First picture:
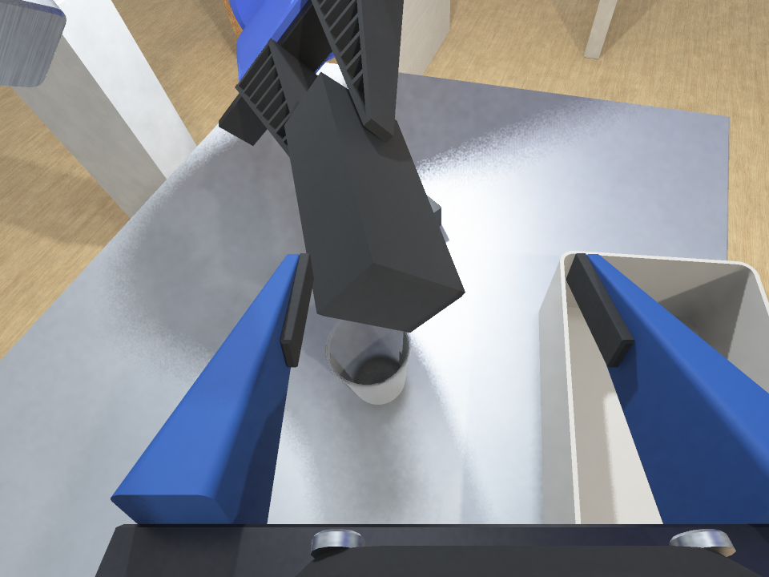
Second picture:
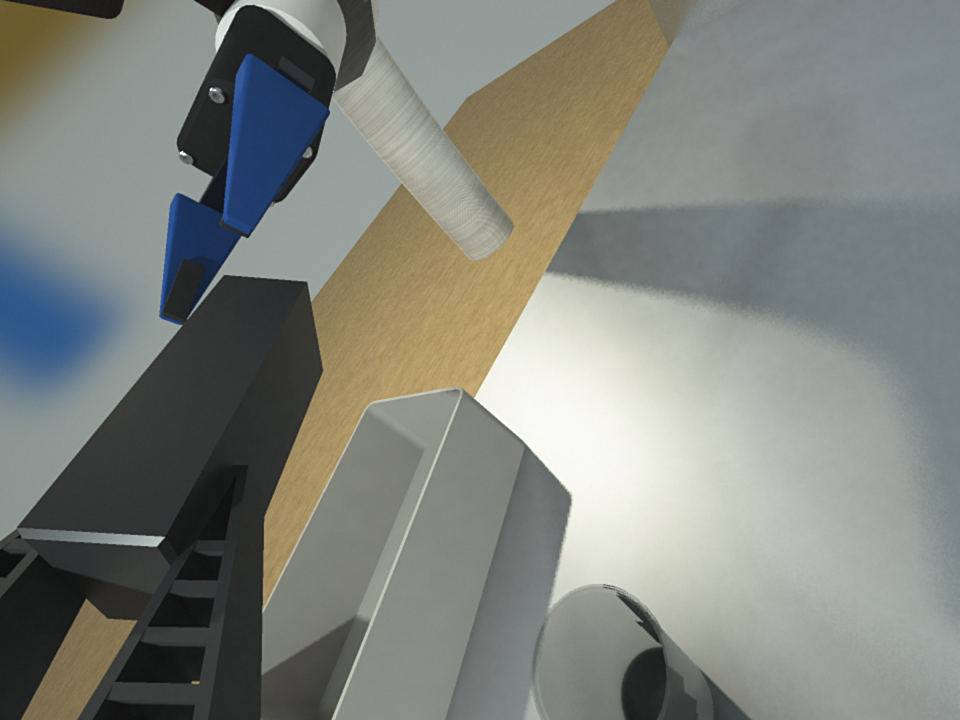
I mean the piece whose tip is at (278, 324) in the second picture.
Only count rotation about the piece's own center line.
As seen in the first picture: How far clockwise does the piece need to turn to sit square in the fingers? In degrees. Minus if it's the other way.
6

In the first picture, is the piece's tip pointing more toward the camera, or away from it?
Toward
